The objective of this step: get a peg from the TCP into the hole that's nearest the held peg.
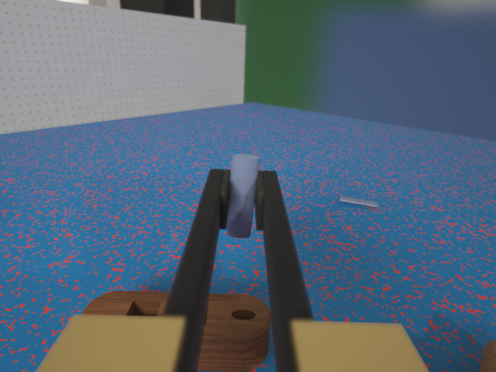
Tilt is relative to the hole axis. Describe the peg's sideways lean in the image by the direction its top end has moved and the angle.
Right, 3°
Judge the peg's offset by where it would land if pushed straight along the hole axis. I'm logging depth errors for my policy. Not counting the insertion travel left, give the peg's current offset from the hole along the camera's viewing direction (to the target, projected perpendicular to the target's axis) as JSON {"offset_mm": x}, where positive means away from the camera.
{"offset_mm": 2.5}
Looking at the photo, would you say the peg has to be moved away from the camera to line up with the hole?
No
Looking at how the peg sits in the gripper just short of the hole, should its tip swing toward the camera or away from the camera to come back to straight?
Its tip should swing 5° toward the camera.
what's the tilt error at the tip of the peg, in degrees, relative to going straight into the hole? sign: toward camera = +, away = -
-5°
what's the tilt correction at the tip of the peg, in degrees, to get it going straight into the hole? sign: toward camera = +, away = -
+5°
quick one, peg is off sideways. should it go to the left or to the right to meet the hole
to the right
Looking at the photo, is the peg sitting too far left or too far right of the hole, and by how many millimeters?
Too far left, 3.0 mm
